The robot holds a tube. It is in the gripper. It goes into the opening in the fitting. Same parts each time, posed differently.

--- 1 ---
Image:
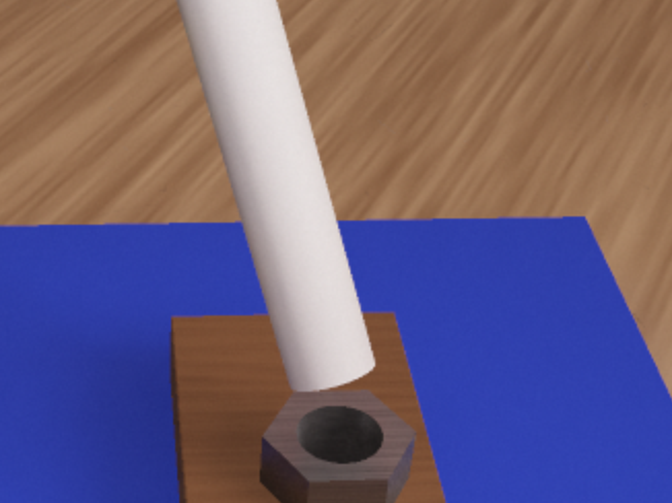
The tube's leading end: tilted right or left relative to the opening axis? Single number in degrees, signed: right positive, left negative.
21
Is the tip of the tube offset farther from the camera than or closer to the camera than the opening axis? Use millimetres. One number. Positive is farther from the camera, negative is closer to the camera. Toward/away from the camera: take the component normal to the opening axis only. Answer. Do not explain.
1
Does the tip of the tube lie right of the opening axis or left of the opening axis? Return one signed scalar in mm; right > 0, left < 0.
-2
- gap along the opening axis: 11 mm

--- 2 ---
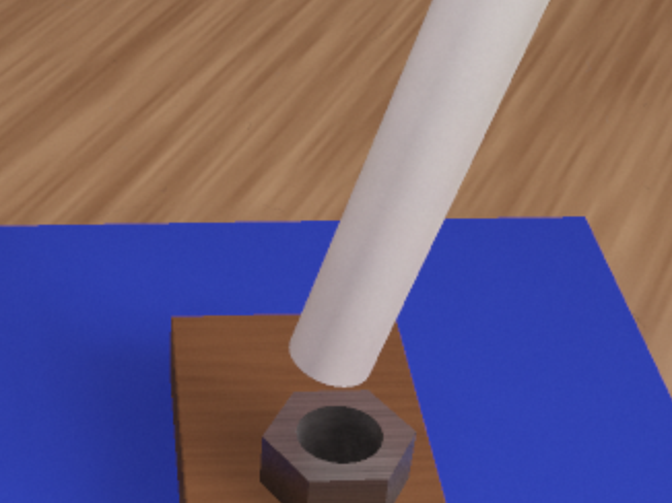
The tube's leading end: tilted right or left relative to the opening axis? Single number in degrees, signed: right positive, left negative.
-14
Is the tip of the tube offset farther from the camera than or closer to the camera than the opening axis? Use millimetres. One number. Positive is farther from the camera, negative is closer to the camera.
7
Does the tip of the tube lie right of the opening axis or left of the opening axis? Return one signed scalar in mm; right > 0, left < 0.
-3
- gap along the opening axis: 10 mm

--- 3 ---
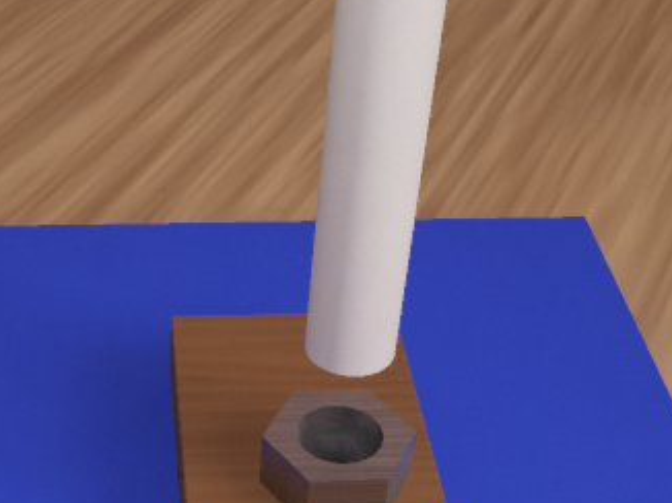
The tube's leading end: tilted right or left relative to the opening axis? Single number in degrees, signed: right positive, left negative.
0
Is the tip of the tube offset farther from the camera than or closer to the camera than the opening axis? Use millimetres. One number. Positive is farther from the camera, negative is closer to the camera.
0
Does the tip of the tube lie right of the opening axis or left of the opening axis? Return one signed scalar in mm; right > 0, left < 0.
0
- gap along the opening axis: 18 mm

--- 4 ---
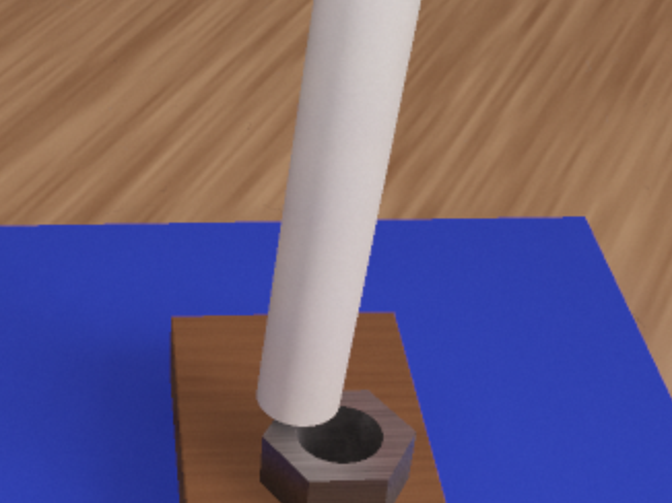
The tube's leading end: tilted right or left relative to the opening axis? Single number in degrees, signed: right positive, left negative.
-4
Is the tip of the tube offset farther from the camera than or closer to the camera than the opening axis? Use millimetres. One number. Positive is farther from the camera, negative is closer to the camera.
7
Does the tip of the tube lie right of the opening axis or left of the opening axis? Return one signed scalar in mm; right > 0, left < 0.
-7
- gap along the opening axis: 1 mm

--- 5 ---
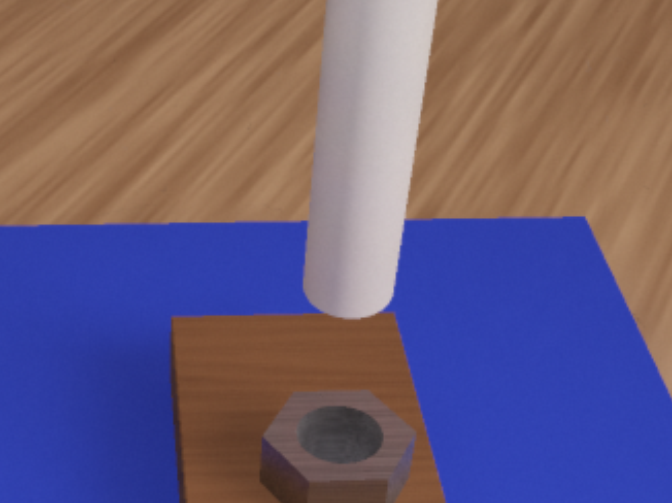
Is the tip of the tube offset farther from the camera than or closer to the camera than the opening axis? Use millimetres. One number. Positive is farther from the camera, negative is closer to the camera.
6
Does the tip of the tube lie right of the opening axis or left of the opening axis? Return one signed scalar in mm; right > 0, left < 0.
-1
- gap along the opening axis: 25 mm

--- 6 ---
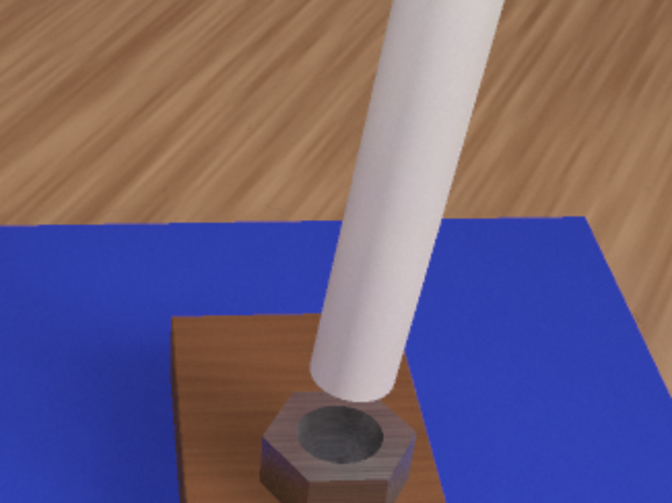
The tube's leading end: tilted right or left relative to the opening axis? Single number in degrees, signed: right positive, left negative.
-6
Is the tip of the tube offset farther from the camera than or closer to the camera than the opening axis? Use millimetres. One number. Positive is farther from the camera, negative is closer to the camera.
6
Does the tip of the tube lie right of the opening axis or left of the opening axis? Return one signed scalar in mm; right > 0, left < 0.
1
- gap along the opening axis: 8 mm

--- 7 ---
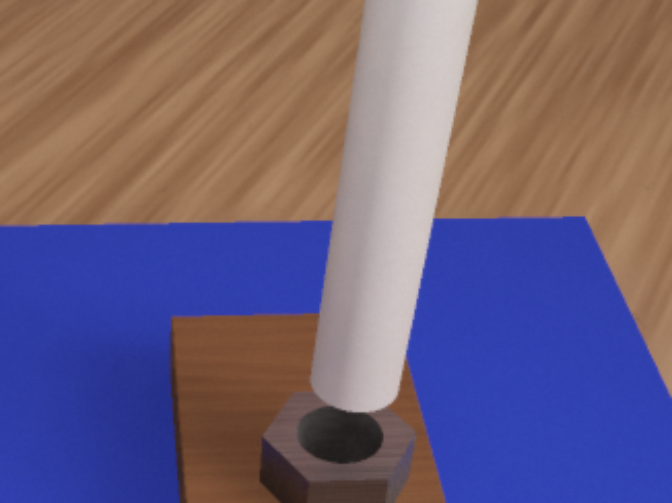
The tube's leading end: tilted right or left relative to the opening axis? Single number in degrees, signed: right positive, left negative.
-2
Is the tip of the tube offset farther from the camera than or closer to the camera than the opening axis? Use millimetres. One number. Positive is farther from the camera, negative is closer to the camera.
-1
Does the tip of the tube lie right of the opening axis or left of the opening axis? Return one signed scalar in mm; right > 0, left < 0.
1
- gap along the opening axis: 12 mm

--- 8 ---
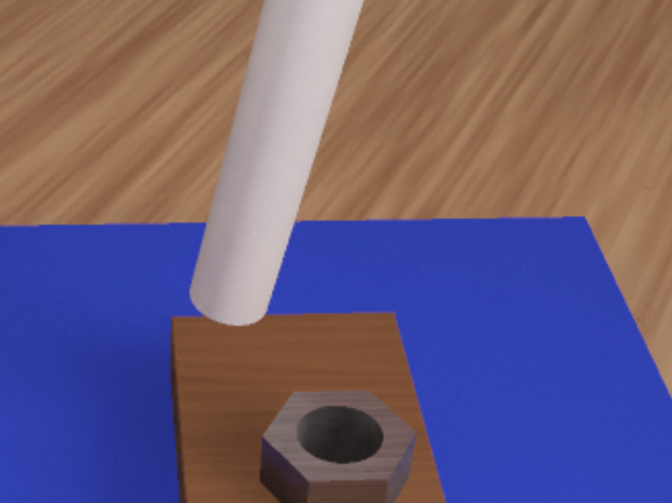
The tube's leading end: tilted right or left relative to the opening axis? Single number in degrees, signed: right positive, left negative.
-11
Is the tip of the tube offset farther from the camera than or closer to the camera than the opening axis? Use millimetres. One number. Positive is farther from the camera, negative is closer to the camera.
27
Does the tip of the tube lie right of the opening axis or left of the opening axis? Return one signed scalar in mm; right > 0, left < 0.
-20
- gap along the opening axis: 6 mm
